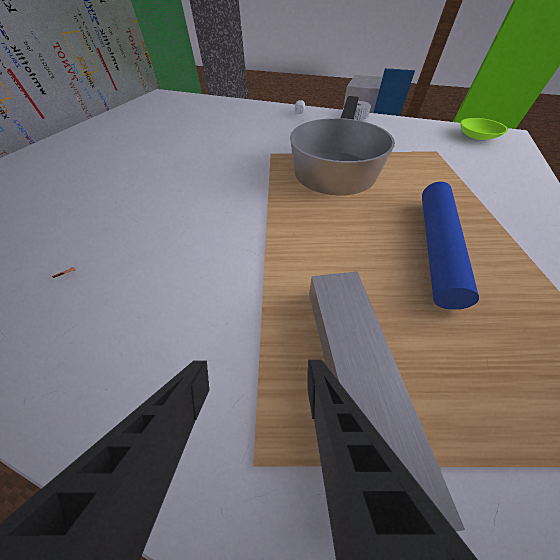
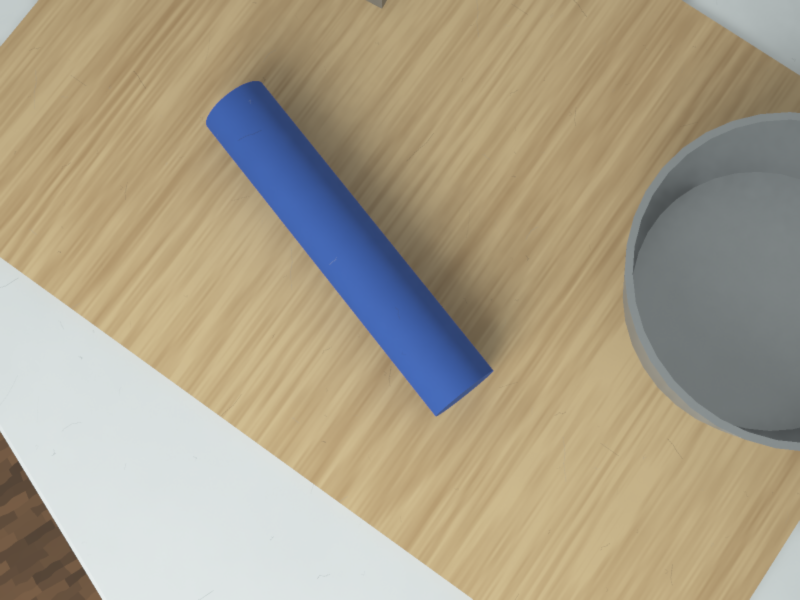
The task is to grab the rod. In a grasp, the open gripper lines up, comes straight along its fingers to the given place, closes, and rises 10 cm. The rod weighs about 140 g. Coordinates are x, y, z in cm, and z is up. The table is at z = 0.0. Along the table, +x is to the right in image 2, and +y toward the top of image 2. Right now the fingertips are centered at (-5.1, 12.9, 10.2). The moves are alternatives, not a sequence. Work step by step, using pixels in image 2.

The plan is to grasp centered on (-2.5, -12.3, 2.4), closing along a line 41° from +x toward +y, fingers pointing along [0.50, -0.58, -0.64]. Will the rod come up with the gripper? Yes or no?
Open fingertips: (302, 254) and (367, 199)
Their height above the table: 2.4 cm
Way in: clear.
The fingers overlap it by 2.2 cm from their tips.
Width at the pads: 3.2 cm
Once gripped, the pads press on it about 5° from head-on.
Weight: about 140 g
Center of mass: (346, 245)
The pads can hold that.
Answer: Yes

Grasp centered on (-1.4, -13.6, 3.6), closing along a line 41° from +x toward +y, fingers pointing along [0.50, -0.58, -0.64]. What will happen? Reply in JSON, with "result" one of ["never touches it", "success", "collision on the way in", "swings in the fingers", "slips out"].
Open fingertips: (324, 277) and (392, 220)
Their height above the table: 3.6 cm
Way in: clear.
The fingers overlap it by 0.4 cm from their tips.
They meet a corner or a slope.
That's too steep for friction to hold.
Answer: {"result": "slips out"}
